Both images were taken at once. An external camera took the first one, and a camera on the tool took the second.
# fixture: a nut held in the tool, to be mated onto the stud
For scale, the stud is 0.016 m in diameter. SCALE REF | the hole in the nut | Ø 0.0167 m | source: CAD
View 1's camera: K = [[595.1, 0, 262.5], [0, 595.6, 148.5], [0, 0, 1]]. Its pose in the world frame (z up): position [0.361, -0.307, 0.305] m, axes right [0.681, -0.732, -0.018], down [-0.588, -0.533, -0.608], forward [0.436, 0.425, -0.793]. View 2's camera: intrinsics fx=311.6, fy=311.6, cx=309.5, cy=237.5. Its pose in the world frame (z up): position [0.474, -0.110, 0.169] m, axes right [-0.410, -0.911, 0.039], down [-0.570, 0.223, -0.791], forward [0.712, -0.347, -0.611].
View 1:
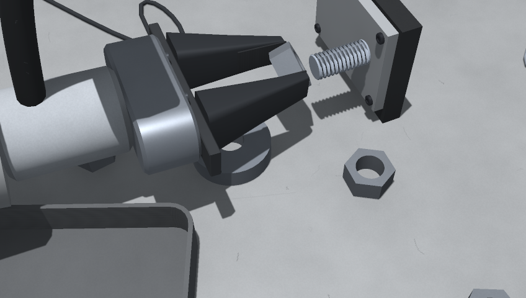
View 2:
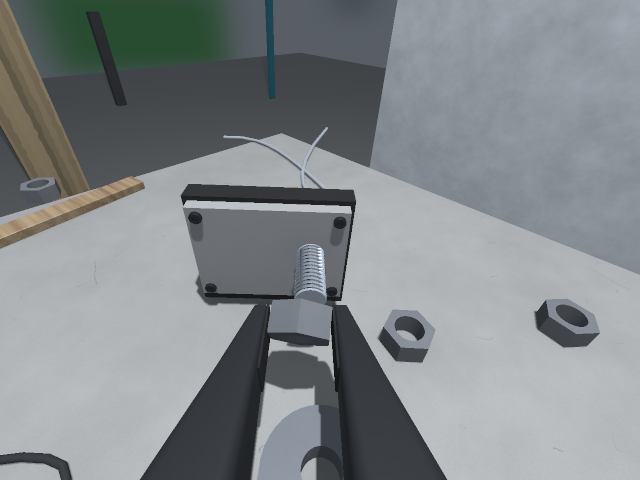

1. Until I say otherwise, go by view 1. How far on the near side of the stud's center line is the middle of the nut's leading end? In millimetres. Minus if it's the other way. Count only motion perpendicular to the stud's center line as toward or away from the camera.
0.5
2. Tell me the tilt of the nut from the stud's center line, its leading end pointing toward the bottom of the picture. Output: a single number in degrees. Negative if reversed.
-12
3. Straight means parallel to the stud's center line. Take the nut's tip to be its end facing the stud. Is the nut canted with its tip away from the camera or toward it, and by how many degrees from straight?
Tip toward the camera, 23°
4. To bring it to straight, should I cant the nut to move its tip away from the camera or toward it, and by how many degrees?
Tip away from the camera, 23°
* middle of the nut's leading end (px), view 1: [300, 62]
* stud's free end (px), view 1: [314, 67]
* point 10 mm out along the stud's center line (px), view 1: [298, 72]
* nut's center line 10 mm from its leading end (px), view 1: [285, 71]
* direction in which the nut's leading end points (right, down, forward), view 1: [0.87, -0.46, -0.19]
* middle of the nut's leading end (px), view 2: [303, 308]
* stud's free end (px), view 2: [310, 300]
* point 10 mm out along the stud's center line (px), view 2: [310, 318]
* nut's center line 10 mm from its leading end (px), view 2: [300, 330]
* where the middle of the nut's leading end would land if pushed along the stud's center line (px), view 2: [303, 295]
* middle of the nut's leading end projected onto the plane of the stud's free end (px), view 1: [311, 59]
